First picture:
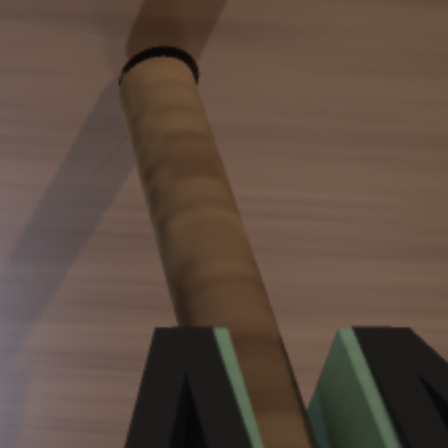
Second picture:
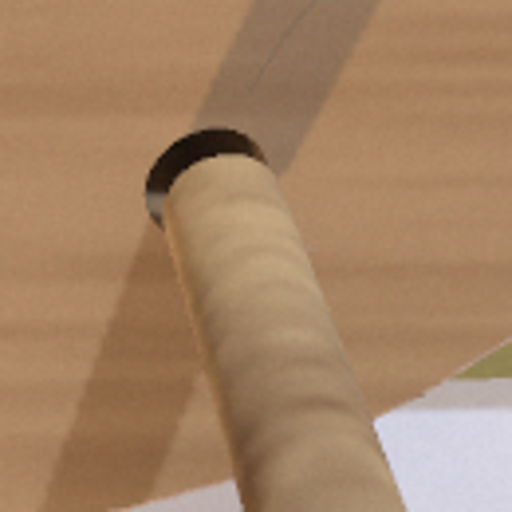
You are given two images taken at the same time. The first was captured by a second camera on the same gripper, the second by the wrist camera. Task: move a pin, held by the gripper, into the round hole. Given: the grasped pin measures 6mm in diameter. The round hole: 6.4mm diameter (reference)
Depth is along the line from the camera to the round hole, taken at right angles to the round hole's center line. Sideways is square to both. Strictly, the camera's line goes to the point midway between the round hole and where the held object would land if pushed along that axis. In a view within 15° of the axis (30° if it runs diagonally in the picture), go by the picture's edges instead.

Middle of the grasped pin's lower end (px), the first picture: (155, 88)
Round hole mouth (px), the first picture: (158, 79)
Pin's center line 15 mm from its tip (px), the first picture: (194, 216)
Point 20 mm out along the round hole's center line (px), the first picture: (183, 251)
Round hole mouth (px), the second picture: (206, 185)
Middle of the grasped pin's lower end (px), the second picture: (222, 208)
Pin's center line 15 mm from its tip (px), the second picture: (276, 370)
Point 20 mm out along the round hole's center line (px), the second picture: (322, 405)
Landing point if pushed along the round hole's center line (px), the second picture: (213, 191)
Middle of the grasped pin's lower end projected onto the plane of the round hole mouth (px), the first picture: (154, 75)
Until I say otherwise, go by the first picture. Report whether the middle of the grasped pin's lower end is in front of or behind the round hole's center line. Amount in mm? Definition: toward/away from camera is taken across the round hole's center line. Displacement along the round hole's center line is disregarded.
0.5 mm in front
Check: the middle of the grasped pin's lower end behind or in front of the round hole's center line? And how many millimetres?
0.5 mm in front
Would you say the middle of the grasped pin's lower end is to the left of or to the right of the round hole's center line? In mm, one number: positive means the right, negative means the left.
-0.3
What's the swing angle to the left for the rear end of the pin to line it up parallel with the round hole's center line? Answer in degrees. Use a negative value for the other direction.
5
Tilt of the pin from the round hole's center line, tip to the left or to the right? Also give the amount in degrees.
5° left
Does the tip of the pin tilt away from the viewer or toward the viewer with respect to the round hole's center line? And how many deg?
2° toward
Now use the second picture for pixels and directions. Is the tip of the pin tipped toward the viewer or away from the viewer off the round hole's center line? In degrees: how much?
3° away
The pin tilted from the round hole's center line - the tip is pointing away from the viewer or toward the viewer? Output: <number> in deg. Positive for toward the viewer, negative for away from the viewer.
-3
